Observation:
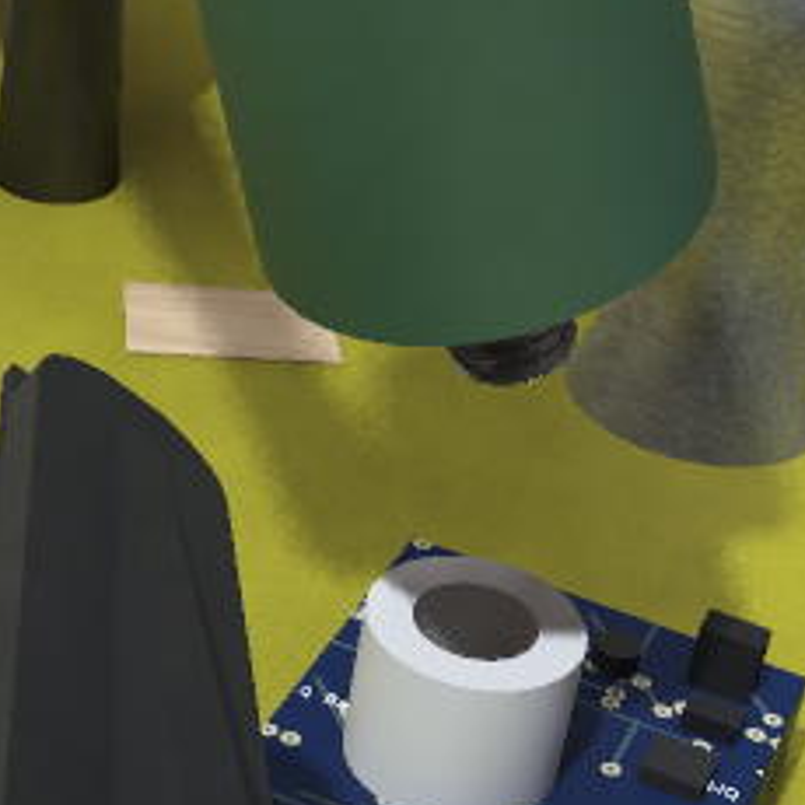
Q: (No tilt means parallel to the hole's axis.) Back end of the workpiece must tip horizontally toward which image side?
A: Right
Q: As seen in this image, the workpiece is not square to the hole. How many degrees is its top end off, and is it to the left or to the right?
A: 18 degrees, to the left
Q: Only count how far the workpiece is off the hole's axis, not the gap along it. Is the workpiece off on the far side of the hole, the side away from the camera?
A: No
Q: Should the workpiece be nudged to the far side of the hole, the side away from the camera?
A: Yes
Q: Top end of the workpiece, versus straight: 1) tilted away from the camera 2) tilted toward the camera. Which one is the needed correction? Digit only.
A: 1
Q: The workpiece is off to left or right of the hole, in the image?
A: Left
